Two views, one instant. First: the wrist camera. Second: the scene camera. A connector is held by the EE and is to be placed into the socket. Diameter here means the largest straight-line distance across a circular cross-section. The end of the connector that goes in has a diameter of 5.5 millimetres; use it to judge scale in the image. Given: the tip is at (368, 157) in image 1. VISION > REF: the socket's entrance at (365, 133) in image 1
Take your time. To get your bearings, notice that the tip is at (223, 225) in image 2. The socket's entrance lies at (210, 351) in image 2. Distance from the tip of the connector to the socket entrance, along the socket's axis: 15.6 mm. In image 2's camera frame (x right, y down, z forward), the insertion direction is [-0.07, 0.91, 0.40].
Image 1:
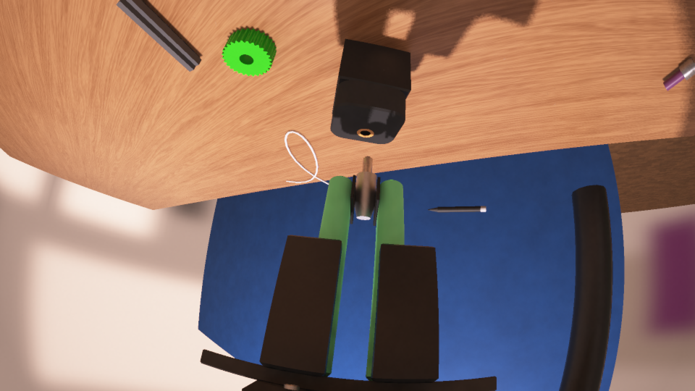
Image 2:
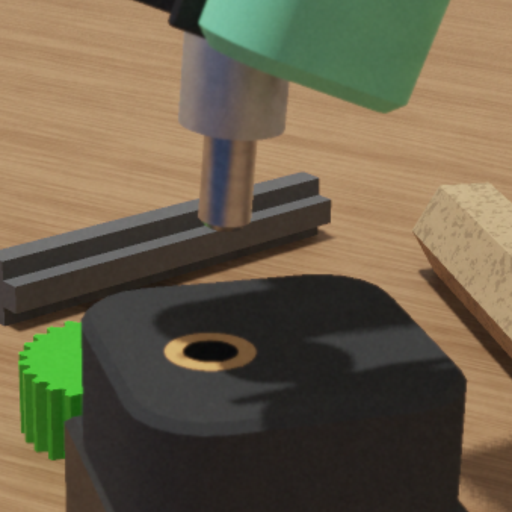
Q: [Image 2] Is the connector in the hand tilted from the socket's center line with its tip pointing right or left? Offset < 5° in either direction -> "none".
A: none
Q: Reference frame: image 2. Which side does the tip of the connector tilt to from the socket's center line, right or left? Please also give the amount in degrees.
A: left, 3°
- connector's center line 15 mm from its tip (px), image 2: (234, 86)
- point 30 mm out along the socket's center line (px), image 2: (213, 84)
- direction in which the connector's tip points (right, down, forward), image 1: [0.09, -0.94, 0.33]
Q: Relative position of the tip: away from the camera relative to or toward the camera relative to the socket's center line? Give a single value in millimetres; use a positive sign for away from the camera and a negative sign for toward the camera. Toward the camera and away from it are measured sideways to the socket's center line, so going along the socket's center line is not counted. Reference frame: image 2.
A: -2.5
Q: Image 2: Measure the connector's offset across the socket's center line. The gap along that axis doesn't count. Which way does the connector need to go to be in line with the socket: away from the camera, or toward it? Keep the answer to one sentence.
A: It needs to go away from the camera.
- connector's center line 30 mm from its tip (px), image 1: (364, 209)
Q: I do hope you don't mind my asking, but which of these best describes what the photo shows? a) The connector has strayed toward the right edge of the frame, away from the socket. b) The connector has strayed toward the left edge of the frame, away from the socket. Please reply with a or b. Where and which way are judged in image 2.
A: a
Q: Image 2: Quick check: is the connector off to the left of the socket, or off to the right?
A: It's off to the right.
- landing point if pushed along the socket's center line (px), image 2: (221, 361)
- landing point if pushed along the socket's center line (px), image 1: (370, 133)
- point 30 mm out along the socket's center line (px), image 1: (360, 181)
